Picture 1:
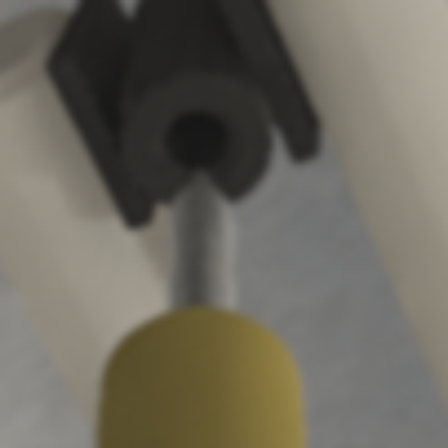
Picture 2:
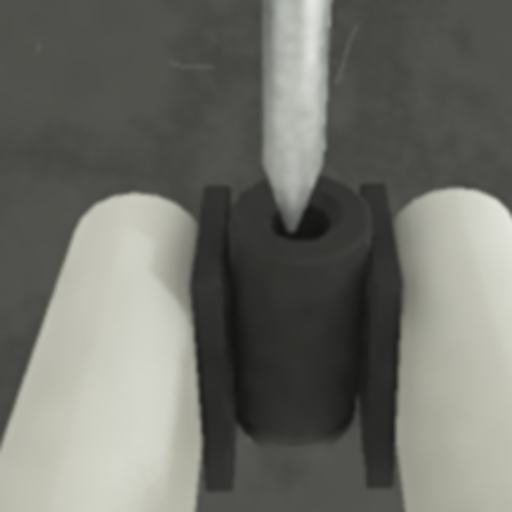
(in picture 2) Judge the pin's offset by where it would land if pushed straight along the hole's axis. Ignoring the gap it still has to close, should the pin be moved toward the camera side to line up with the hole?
No
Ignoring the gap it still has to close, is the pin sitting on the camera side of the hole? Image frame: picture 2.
Yes
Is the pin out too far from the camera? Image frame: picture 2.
No
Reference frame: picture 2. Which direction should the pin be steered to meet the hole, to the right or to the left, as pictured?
It should be steered to the right.
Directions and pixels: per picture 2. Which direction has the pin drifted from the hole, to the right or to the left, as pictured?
It has drifted to the left.
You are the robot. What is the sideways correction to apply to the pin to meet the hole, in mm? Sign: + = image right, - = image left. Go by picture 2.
+0.7 mm
